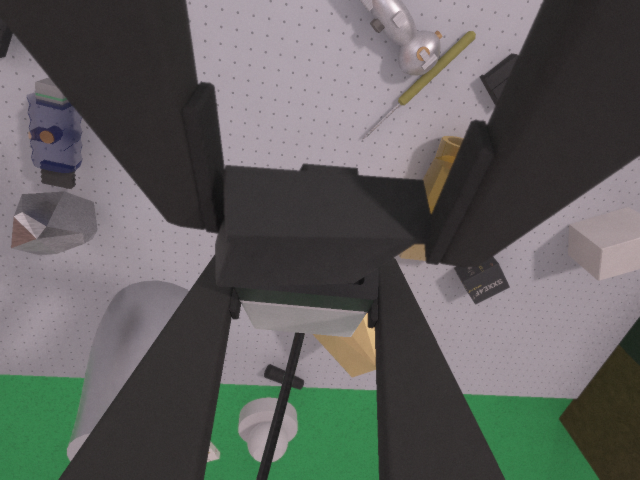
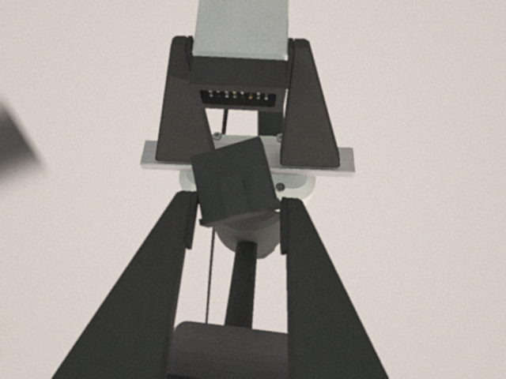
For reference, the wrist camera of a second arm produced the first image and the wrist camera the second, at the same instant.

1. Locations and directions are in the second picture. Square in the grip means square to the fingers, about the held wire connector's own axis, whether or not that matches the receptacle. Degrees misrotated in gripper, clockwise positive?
-15°

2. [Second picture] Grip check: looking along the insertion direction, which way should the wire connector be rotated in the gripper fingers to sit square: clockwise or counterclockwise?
Clockwise

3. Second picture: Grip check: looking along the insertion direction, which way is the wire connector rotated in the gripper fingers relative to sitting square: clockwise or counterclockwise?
Counterclockwise

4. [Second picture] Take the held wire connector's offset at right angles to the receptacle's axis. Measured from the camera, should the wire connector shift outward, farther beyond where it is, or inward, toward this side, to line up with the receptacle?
Inward

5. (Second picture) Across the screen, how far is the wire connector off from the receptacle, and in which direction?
2.2 mm to the left

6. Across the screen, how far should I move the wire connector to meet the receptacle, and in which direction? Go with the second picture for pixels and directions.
2.2 mm to the right

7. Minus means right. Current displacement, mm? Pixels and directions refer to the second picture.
2.2 mm

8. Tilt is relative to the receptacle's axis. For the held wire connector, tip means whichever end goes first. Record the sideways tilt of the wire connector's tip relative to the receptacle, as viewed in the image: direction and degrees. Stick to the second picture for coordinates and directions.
Left, 16°

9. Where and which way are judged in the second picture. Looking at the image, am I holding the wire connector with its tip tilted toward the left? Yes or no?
Yes

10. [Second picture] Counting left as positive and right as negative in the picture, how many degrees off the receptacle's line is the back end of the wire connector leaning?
-16°

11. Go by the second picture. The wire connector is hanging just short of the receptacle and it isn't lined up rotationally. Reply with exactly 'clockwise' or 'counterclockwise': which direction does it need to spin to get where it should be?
clockwise
